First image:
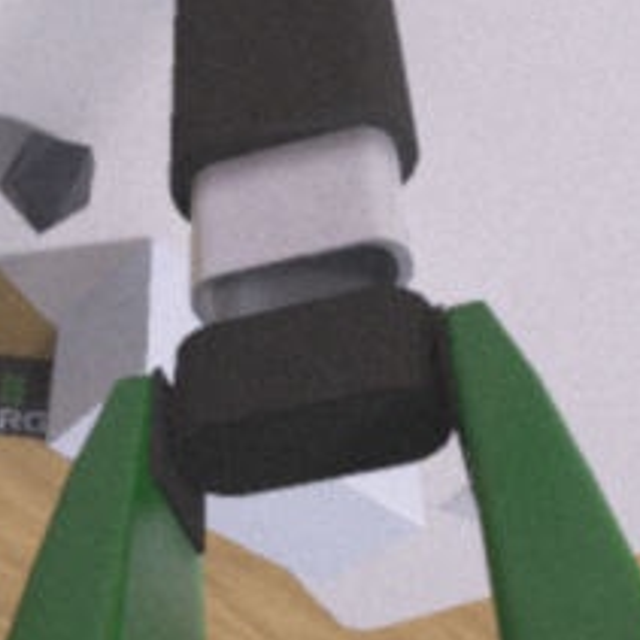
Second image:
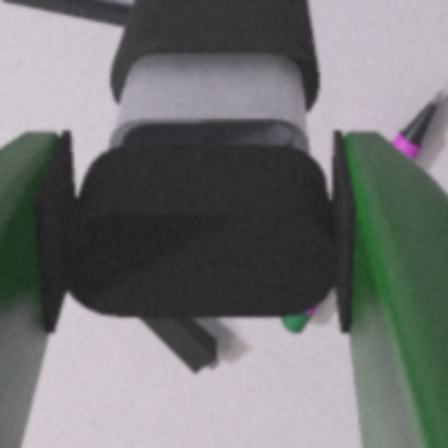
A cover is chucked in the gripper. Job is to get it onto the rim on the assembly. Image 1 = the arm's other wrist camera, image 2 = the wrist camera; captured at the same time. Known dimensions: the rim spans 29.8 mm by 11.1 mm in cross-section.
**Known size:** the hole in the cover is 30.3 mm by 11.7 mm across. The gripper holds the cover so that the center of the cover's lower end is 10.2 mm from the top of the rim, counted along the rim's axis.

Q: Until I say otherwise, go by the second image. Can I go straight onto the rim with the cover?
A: Yes. It's lined up and straight, so guide it straight on.

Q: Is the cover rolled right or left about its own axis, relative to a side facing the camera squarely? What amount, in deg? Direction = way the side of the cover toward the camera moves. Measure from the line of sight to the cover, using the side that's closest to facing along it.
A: left, 5.4°

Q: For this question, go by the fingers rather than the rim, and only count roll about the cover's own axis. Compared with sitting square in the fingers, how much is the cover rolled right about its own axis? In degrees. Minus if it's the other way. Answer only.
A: 0.0

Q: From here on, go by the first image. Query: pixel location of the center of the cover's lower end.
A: [304, 343]

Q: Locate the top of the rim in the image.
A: [300, 287]

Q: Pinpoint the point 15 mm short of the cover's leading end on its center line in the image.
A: [310, 436]

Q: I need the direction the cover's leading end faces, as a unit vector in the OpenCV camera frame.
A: [-0.01, -0.77, 0.63]

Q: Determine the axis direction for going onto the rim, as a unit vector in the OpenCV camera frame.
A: [-0.01, -0.77, 0.63]

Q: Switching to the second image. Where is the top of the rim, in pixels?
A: [209, 152]

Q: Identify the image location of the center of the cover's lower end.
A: [205, 191]

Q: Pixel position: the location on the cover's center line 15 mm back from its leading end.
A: [199, 260]

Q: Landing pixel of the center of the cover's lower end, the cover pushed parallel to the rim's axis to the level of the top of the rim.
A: [209, 152]

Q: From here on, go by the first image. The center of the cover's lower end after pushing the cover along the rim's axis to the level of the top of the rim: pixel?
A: [300, 287]
